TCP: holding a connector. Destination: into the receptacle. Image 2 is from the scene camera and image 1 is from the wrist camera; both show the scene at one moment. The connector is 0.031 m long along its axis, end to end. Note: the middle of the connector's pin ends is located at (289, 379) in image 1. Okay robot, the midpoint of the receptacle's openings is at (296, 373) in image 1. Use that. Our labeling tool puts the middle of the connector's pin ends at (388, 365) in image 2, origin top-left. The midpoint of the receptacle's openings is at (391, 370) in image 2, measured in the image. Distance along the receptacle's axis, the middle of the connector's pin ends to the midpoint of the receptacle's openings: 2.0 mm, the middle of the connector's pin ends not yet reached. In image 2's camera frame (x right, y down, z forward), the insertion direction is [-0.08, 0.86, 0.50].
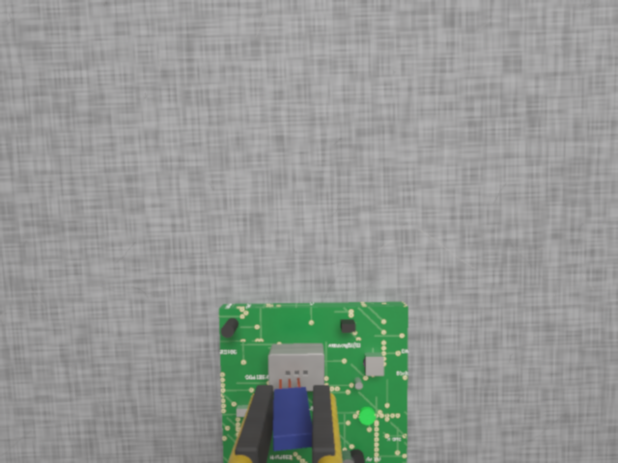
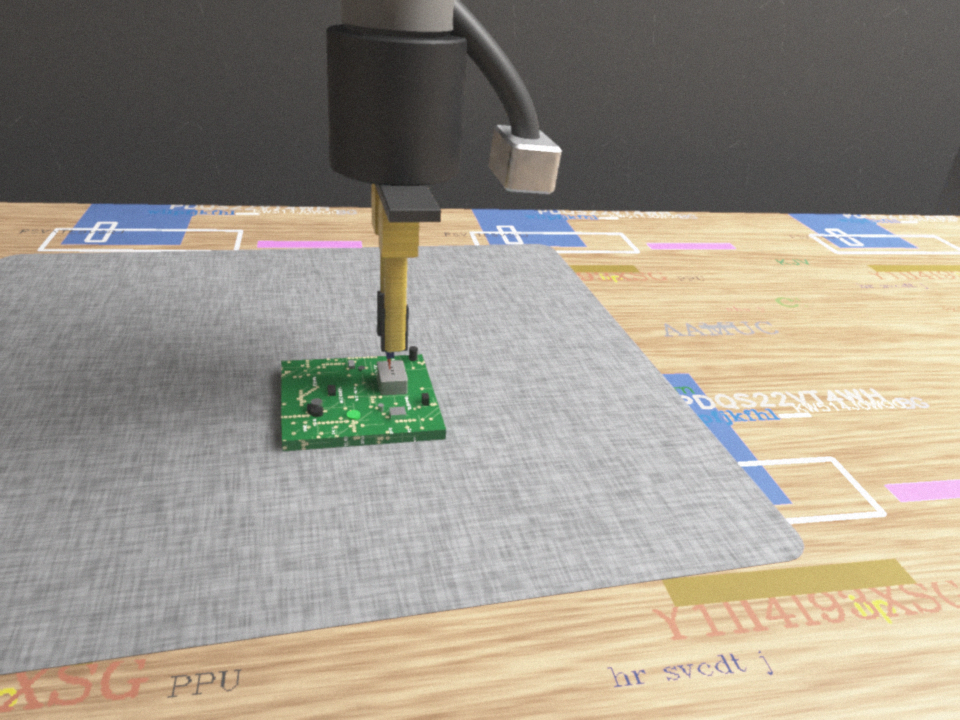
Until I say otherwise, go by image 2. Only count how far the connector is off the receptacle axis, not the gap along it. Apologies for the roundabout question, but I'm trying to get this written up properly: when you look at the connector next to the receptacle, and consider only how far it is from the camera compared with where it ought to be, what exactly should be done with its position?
Move it closer to the camera
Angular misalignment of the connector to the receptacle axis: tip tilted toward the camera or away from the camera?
Away
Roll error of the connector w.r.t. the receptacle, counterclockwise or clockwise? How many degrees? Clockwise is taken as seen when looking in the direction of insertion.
0°
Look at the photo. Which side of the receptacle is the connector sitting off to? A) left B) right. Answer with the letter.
A
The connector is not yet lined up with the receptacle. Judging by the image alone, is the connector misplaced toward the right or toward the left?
Toward the left
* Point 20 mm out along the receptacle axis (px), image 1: (294, 406)
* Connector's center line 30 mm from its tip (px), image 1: (293, 439)
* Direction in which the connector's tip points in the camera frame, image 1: [-0.11, -0.06, 0.99]
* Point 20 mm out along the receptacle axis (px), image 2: (392, 340)
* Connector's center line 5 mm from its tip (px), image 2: (389, 358)
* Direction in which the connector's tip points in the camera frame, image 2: [-0.10, 0.81, 0.58]
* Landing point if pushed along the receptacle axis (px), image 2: (388, 368)
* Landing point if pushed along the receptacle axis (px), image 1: (289, 376)
